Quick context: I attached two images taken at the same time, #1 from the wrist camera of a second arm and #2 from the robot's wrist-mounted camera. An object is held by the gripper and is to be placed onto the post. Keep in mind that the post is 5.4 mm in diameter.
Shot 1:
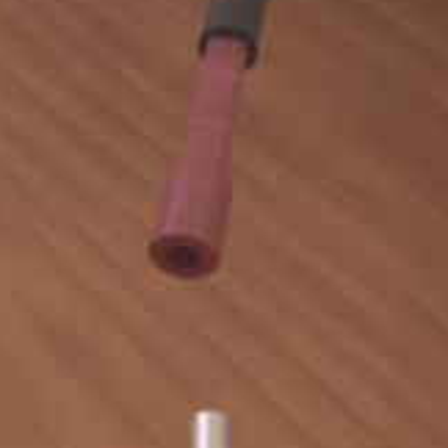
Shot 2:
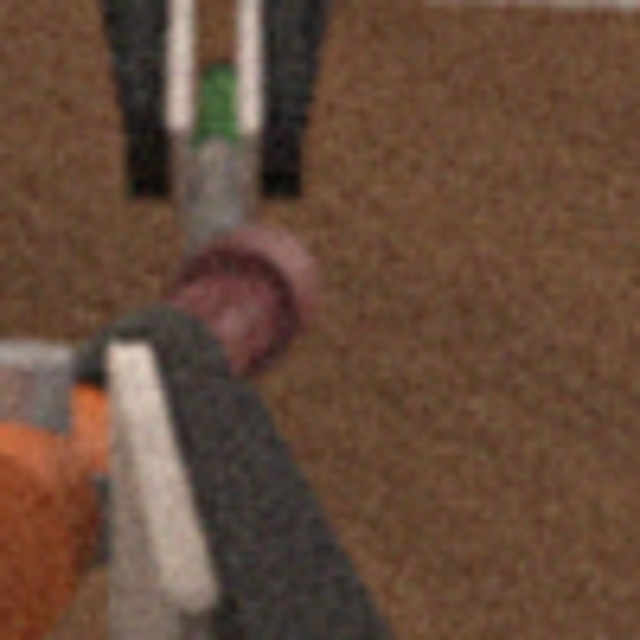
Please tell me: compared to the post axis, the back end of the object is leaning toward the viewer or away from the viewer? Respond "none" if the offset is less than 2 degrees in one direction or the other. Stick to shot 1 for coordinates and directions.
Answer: toward

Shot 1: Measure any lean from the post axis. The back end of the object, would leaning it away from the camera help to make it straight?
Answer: Yes

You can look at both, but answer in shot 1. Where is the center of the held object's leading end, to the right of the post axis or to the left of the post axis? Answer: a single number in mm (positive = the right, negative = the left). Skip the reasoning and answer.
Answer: -4.2

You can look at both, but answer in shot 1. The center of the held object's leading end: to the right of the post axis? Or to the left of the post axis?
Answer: left

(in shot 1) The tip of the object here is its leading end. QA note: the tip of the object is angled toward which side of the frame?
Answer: Left

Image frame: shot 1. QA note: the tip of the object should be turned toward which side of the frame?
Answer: Right
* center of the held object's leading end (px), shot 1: (183, 257)
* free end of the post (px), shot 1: (210, 421)
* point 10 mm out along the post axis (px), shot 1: (209, 365)
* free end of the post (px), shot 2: (212, 253)
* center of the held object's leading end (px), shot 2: (257, 288)
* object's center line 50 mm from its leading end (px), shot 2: (150, 385)
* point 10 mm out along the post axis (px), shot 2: (211, 272)
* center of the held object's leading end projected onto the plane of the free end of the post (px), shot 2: (254, 231)
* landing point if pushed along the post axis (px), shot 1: (181, 412)

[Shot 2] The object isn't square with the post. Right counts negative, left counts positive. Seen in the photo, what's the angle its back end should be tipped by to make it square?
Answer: -9°

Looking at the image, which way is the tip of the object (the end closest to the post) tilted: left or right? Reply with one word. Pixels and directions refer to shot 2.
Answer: right
